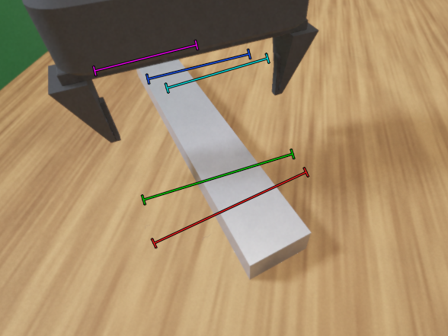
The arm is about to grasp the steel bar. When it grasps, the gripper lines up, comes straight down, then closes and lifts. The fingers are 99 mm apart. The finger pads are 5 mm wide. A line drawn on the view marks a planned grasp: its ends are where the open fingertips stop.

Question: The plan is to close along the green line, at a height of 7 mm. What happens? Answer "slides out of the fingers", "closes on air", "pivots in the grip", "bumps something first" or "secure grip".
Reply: pivots in the grip
